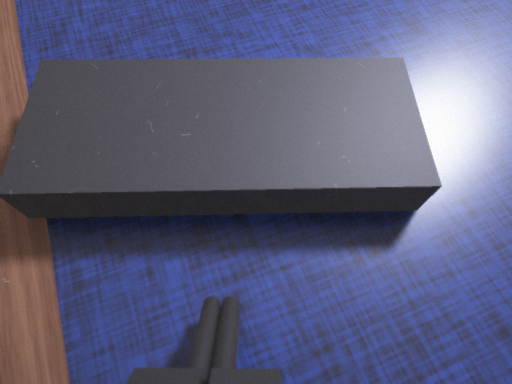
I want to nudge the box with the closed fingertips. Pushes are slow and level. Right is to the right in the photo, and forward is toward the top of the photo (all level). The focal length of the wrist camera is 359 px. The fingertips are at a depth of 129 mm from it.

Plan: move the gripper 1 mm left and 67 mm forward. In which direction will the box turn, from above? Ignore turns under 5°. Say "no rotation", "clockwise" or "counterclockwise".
no rotation

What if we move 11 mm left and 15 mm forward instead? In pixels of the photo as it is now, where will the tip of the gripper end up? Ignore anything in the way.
(193, 273)

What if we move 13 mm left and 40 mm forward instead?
(193, 212)
